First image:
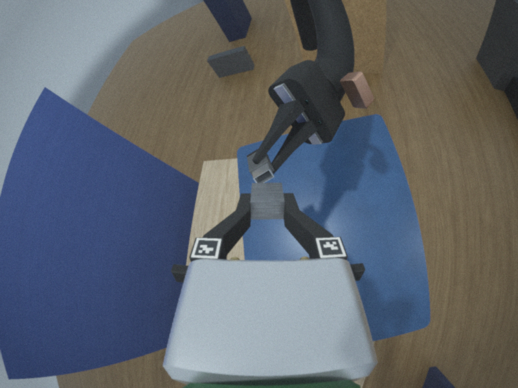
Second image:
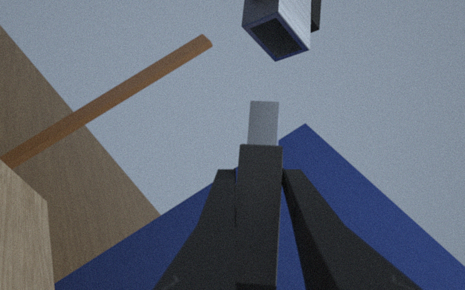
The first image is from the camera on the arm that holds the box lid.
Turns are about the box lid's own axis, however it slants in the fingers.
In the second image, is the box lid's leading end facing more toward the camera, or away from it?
toward

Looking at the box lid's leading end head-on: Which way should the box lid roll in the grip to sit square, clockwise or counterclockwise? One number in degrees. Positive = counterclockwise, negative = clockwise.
0.0
